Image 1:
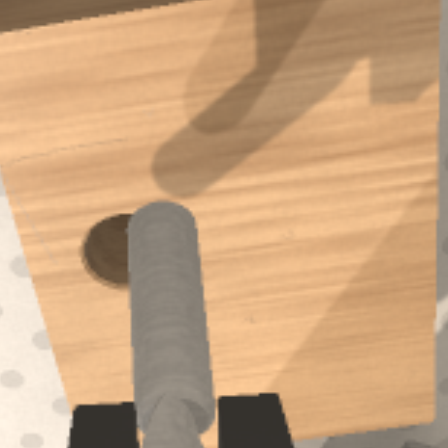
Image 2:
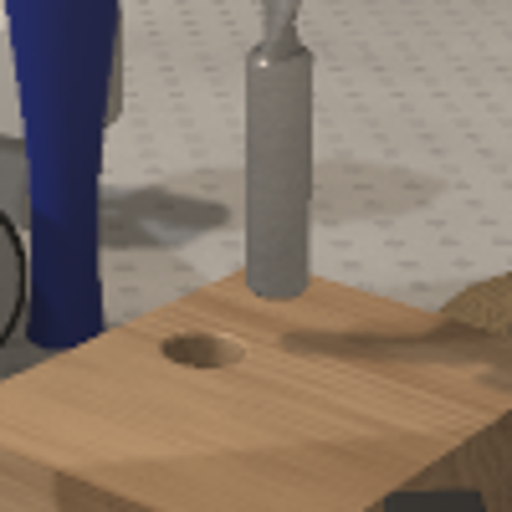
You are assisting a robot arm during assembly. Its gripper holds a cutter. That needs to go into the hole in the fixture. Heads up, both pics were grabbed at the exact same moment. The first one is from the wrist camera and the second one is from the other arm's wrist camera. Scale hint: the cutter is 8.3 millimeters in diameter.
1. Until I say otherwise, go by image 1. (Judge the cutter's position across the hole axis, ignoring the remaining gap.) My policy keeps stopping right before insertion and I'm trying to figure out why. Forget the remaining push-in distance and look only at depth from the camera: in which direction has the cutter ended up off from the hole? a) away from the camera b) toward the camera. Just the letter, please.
b
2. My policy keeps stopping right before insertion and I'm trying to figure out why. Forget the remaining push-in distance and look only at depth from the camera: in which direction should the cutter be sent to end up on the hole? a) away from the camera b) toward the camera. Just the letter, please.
a
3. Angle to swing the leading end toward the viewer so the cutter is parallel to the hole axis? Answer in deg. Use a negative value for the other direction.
-5
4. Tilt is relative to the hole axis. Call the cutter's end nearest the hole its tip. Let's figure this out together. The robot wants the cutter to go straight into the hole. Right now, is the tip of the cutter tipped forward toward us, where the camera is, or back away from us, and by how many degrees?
Forward toward us, 5 degrees.
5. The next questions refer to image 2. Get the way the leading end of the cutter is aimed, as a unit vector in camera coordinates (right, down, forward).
[0.01, 0.81, 0.59]
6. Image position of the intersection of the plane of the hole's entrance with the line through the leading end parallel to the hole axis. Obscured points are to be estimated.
(274, 341)
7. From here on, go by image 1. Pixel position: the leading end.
(161, 225)
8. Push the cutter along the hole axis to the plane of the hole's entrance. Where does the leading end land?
(159, 191)
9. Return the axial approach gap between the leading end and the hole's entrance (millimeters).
7.5
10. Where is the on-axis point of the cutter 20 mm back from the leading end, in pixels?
(169, 339)
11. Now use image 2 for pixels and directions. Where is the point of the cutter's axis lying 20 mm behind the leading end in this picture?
(279, 144)
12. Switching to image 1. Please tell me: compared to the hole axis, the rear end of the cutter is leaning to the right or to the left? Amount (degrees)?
1° right
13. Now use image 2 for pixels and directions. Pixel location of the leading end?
(278, 289)
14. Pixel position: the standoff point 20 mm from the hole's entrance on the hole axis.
(210, 203)
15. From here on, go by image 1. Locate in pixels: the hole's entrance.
(126, 252)
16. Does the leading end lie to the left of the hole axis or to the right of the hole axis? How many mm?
4.5 mm right
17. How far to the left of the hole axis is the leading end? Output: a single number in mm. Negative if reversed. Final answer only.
-4.5
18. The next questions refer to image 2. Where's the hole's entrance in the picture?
(204, 348)
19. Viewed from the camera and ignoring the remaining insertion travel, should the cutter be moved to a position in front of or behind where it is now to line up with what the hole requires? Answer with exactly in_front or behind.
in_front
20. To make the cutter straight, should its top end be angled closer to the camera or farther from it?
It should be angled farther from the camera.
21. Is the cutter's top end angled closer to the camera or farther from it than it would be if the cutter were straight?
It's angled closer to the camera.
